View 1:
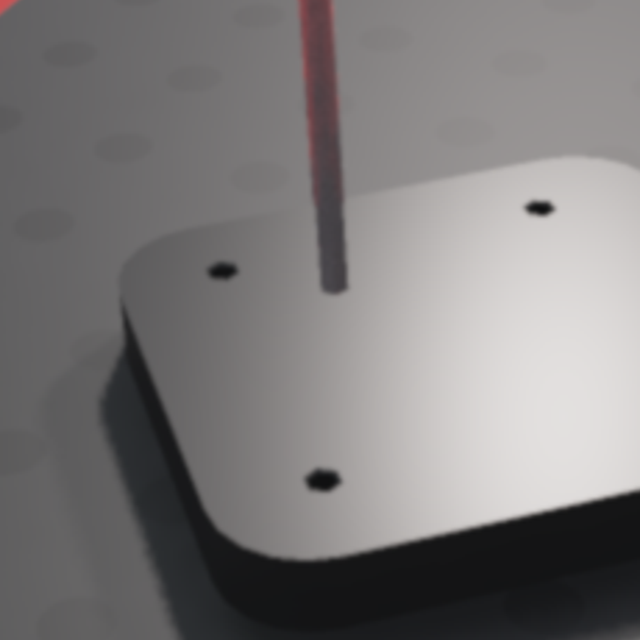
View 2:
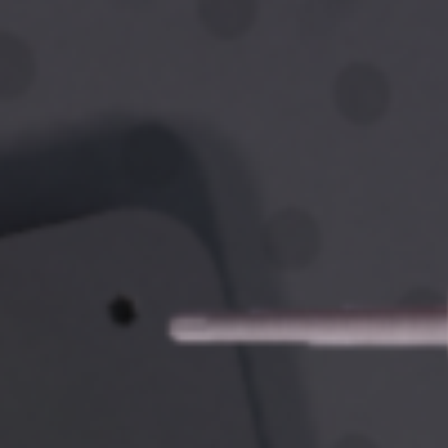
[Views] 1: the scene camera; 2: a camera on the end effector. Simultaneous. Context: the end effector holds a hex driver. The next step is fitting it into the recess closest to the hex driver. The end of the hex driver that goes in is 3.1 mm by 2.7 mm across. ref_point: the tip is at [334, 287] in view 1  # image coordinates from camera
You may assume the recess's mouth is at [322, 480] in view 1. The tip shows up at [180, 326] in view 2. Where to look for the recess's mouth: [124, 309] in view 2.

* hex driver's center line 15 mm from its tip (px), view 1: [325, 156]
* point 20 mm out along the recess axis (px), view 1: [315, 318]
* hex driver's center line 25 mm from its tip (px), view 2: [283, 325]
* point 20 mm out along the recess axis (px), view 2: [190, 309]
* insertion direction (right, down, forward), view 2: [-0.46, 0.00, 0.89]
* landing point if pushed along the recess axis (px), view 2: [107, 325]
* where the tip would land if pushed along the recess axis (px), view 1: [342, 467]
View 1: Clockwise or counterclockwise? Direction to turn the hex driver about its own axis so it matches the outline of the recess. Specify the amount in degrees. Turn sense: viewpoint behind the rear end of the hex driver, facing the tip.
Hard to tell from this view: somewhere between 7° clockwise and 26° counterclockwise. I'd look again from closer, or from another side.
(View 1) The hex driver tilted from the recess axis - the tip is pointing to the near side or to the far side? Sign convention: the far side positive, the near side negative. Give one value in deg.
0
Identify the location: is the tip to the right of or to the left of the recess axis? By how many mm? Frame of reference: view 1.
2.0 mm right
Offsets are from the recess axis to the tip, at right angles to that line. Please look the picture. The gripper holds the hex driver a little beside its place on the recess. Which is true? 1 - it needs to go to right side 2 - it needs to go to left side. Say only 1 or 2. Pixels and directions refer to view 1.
2
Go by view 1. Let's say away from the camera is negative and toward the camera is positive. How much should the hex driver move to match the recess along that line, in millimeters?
+1.9 mm
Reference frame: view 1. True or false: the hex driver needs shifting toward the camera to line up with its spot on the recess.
True
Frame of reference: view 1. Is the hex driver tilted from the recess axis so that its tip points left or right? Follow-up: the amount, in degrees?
1° right
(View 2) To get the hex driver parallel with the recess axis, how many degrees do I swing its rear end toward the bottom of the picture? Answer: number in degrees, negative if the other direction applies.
0
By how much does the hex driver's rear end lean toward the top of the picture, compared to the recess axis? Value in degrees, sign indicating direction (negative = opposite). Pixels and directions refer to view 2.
0
